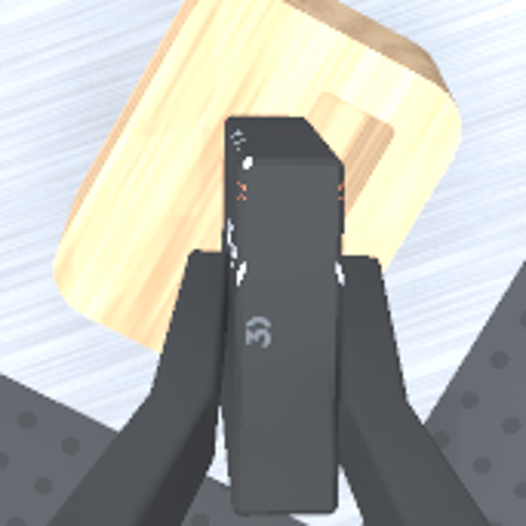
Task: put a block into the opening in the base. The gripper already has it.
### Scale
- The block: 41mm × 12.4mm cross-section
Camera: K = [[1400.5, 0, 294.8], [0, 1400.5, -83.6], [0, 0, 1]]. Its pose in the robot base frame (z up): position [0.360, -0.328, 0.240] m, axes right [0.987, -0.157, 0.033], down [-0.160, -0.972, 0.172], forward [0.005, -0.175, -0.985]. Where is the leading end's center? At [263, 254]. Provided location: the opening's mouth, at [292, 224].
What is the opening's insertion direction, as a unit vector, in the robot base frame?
[0.00, 0.00, -1.00]
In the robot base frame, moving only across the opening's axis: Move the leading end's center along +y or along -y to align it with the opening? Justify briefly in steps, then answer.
Move right ≈ 4.6 mm, along [0.99, -0.11, 0.00]
Move to the far side ≈ -1.5 mm, along [-0.11, -0.99, 0.00]
y: 4.6 × -0.11 + -1.5 × -0.99 = 1.0 mm
Answer: +y
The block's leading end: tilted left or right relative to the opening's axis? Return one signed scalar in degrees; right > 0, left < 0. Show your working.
Leading end at [263, 254]
30 mm back along its center line: [279, 305]
If it were straight, that would be at [265, 352]
The difference has a component of 15.6 px right
At about 7.92 px/mm, that's 15.6 / 7.92 = 2.0 mm
Its back end leans asin(2.0 / 30) = 4° that way, so its leading end points left
Answer: -4
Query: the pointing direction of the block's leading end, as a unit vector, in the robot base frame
[-0.09, -0.19, -0.98]
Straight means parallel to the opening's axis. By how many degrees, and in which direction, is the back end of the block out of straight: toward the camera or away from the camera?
11°, toward the camera
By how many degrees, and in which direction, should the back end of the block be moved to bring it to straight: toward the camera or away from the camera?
11°, away from the camera
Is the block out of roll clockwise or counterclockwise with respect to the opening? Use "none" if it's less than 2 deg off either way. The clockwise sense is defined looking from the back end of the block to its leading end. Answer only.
counterclockwise
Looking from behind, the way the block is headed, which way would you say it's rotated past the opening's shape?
Counterclockwise.
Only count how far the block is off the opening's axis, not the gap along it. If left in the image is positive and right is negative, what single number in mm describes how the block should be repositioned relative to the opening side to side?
-4.6 mm
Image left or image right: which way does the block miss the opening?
Image left
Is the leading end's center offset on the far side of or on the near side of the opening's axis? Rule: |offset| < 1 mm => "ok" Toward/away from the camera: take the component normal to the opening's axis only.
far side
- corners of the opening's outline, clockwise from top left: [322, 88], [398, 129], [263, 356], [188, 318]
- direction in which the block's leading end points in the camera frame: [-0.09, 0.03, 1.00]
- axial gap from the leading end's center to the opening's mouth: 7.1 mm
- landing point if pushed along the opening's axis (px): [263, 235]
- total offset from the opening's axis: 4.8 mm
